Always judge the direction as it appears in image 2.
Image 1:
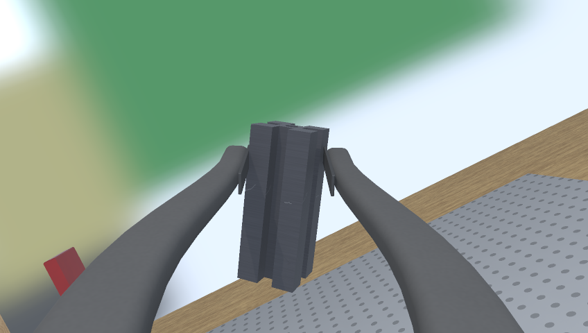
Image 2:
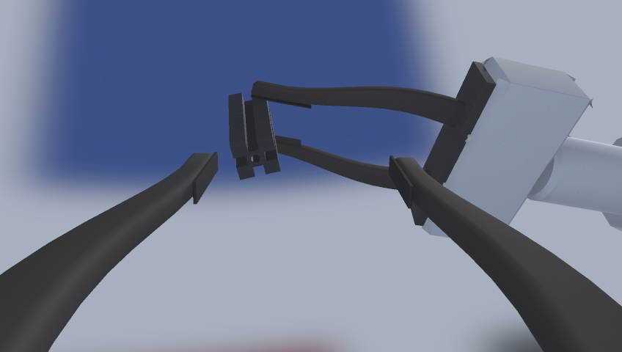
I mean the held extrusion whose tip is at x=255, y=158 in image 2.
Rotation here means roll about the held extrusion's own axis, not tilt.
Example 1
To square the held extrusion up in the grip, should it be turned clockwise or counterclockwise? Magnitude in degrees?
clockwise, 22°
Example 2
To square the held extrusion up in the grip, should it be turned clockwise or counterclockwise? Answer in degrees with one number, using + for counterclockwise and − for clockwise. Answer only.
-22
